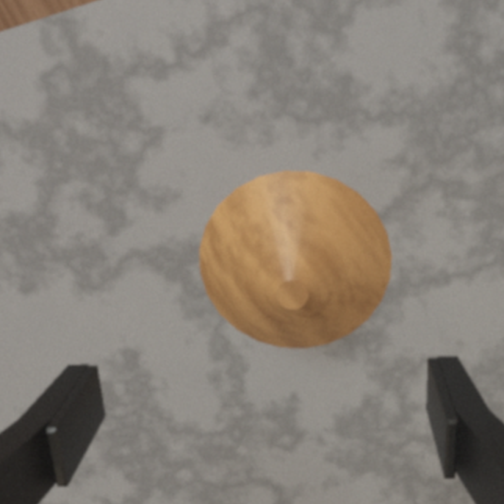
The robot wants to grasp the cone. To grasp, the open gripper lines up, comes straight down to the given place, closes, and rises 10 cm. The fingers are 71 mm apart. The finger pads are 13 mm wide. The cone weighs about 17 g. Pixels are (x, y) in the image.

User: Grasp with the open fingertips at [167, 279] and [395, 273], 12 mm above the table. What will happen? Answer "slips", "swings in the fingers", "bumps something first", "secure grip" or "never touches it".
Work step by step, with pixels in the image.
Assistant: Way in: clear.
The fingers overlap it by 11 mm from their tips.
They meet a corner or a slope.
That's too steep for friction to hold.
Answer: slips
